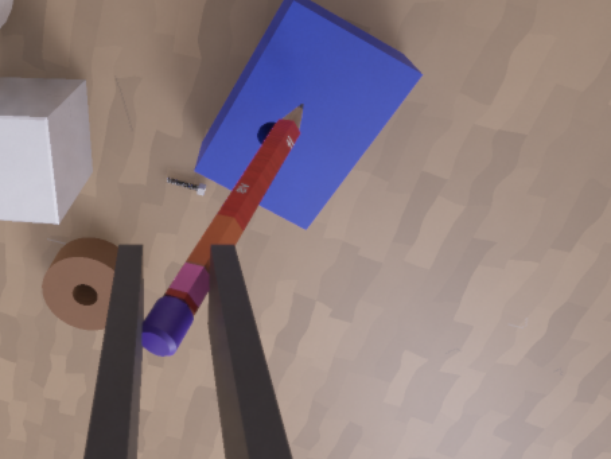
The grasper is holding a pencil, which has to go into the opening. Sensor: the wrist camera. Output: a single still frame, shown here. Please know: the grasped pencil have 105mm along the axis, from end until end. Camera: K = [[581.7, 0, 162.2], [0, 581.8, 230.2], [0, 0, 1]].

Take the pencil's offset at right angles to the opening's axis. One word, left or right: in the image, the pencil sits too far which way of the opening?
right
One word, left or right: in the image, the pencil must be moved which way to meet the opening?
left
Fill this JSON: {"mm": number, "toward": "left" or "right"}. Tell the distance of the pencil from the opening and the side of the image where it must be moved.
{"mm": 11.1, "toward": "left"}
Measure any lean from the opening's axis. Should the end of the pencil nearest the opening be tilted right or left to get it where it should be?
left
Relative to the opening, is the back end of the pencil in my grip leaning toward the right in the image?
No
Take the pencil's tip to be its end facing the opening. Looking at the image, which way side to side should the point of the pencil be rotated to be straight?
Left
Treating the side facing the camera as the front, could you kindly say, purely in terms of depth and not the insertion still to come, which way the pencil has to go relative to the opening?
Toward the back
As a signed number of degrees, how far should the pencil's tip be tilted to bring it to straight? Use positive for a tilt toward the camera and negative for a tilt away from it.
-9°
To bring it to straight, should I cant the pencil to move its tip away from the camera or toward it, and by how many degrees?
Tip away from the camera, 9°
